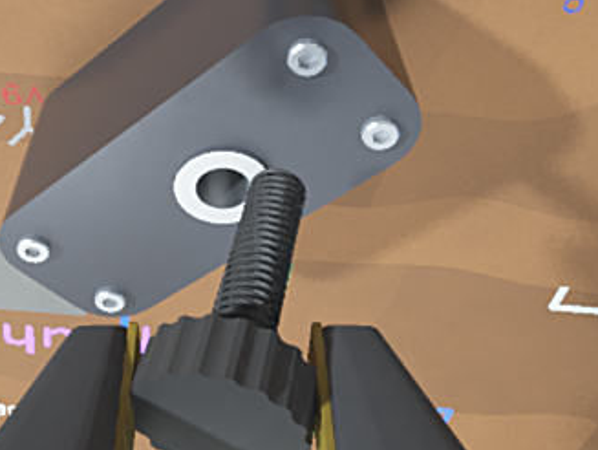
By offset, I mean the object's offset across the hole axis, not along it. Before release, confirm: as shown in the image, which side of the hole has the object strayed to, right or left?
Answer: Right
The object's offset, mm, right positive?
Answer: 6 mm
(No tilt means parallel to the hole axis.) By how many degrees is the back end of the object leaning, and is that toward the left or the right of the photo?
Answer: 13°, toward the left.
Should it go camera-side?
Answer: No.
